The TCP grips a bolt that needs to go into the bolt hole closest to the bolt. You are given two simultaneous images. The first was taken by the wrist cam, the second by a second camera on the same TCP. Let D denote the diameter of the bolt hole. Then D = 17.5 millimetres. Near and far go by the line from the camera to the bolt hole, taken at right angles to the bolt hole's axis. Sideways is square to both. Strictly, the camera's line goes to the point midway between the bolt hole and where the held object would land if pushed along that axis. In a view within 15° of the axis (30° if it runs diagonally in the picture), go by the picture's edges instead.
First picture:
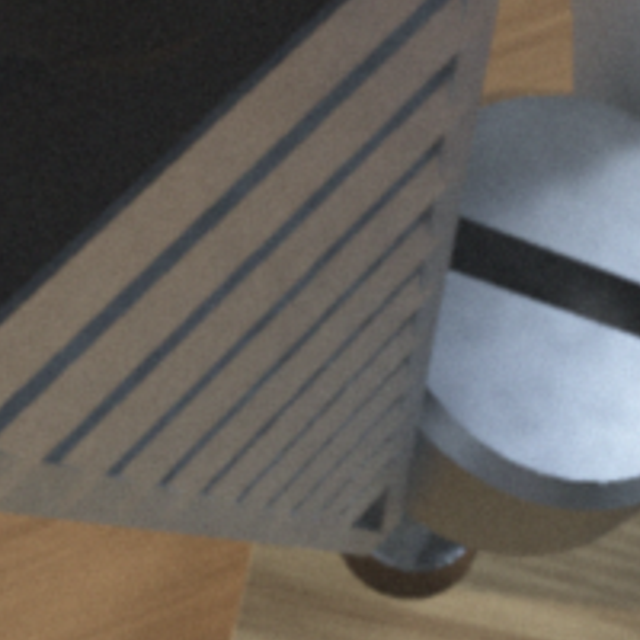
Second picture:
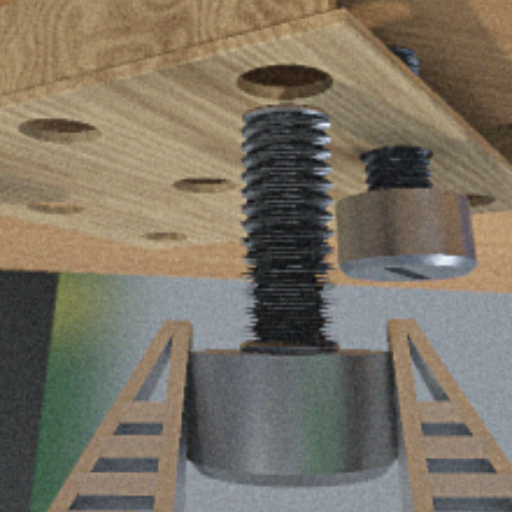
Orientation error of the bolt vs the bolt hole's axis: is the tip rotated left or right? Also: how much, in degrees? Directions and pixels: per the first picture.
left, 4°
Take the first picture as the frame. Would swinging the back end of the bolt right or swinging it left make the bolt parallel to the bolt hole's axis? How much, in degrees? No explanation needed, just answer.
left, 4°
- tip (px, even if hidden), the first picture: (410, 503)
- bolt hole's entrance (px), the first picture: (407, 527)
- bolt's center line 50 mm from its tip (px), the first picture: (570, 298)
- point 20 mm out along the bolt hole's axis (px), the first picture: (440, 463)
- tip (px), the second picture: (285, 115)
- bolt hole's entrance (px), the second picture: (284, 83)
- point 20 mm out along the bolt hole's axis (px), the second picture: (287, 195)
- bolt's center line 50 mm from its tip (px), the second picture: (291, 454)
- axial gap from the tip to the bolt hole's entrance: 6 mm
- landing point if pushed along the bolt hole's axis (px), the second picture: (284, 81)
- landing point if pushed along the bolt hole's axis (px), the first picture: (400, 522)
